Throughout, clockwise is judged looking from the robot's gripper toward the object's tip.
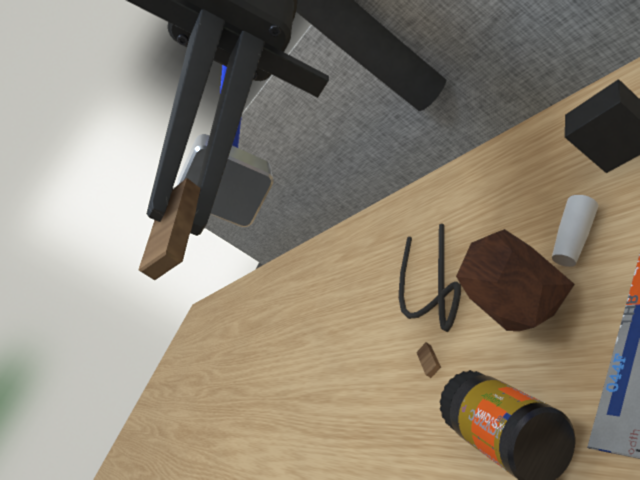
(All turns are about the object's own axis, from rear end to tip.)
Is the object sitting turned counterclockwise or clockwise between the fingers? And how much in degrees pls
20° counterclockwise

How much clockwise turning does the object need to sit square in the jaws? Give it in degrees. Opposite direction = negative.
20
